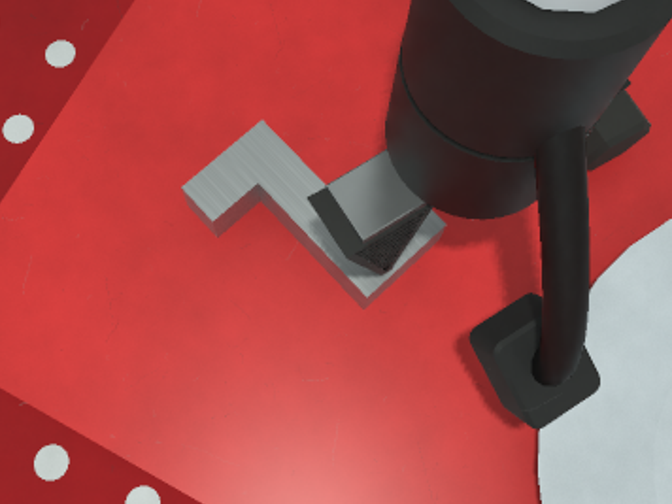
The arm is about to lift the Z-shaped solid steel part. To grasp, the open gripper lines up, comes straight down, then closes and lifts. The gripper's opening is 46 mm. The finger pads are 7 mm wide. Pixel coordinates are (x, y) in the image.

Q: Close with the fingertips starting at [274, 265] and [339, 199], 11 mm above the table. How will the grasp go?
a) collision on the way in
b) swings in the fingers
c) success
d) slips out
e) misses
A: c
